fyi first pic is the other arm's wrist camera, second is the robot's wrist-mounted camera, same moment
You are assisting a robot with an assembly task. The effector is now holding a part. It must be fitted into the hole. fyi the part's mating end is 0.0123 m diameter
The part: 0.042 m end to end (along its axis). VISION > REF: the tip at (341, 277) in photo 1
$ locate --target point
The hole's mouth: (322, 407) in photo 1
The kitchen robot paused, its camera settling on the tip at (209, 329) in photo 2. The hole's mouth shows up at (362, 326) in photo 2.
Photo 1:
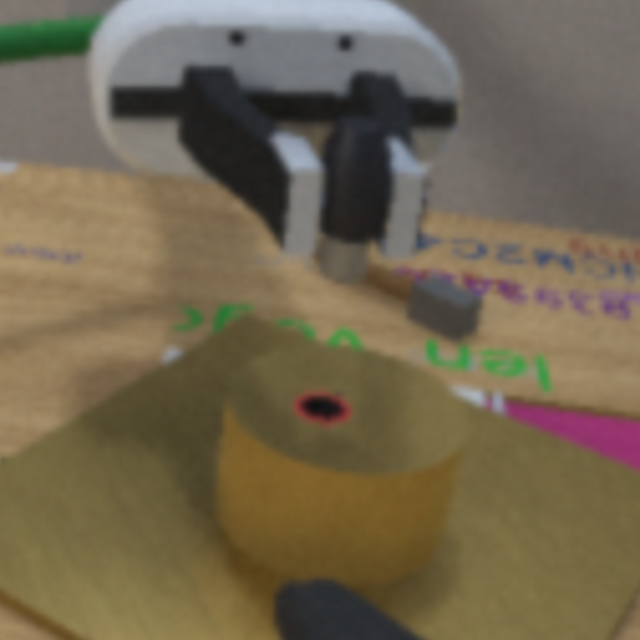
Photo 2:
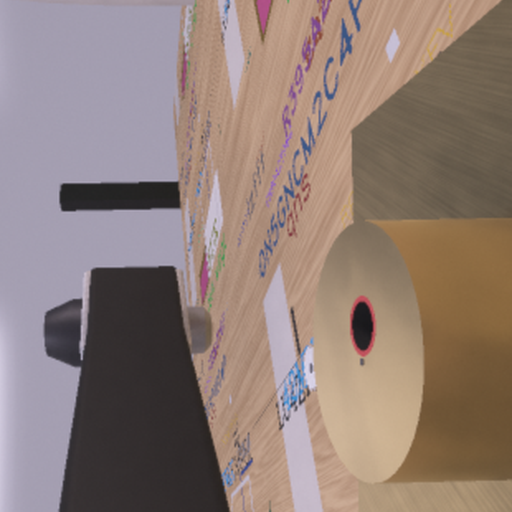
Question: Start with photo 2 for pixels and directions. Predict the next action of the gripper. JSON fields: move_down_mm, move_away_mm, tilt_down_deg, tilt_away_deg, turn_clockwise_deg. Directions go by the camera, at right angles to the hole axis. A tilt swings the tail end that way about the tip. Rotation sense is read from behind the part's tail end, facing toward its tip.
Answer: {"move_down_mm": 0.0, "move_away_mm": -0.2, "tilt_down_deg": 0, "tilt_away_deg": 0, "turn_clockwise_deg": 0}
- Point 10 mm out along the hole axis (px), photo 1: (327, 376)
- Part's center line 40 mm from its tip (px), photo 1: (359, 130)
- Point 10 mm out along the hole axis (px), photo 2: (323, 326)
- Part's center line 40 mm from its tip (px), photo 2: (54, 333)
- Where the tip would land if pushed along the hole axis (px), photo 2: (361, 326)
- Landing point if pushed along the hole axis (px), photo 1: (323, 408)
